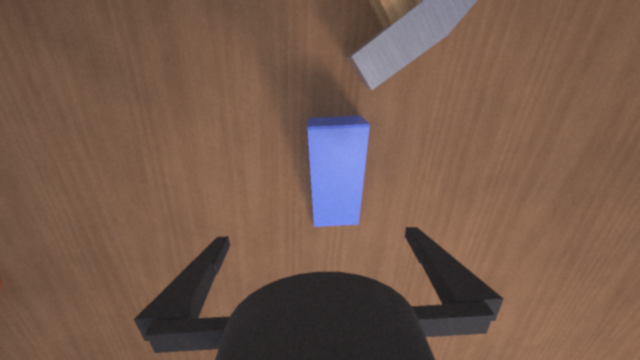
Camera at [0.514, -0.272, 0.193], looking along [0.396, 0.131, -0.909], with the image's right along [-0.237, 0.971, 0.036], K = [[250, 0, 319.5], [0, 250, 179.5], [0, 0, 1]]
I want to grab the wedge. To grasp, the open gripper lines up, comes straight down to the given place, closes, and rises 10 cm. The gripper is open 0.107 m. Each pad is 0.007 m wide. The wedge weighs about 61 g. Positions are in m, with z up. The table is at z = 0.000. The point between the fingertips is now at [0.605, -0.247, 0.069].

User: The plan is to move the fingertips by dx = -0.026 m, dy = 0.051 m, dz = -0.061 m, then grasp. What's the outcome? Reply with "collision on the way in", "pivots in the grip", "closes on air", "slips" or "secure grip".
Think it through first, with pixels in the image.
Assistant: Open fingertips: [318, 178] and [448, 172]
Their height above the table: 0.008 m
Way in: a finger hits the wedge at [317, 180].
Answer: collision on the way in
